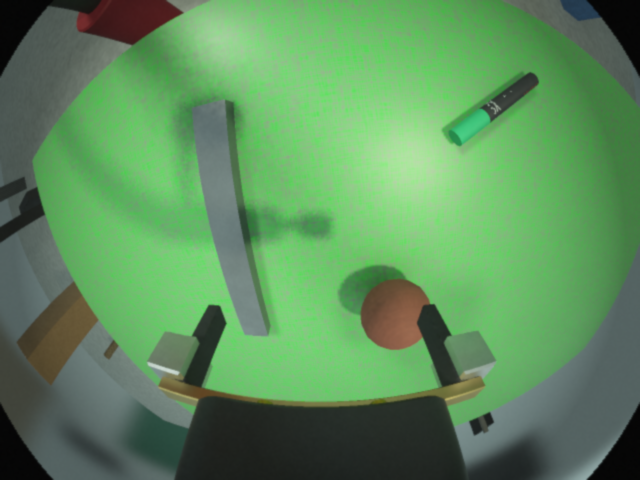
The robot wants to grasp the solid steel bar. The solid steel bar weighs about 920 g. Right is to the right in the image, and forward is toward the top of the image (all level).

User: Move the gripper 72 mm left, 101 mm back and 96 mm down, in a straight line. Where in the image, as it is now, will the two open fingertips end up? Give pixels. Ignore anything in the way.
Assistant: [217, 313] and [301, 319]

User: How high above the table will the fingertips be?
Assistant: 7 mm

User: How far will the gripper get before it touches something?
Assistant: All the way
